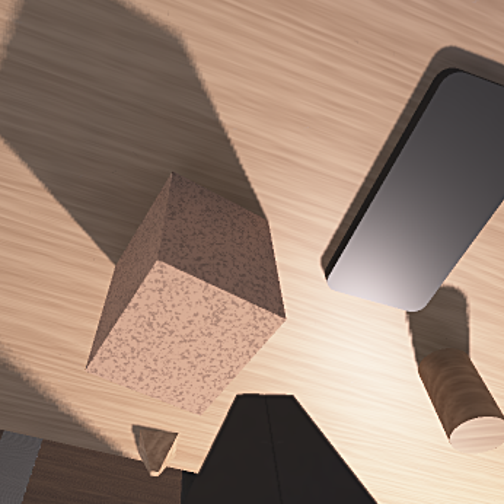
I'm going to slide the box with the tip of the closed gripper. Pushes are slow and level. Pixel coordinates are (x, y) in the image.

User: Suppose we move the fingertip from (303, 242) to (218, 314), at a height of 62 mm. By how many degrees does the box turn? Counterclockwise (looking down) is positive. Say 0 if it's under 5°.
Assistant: -14
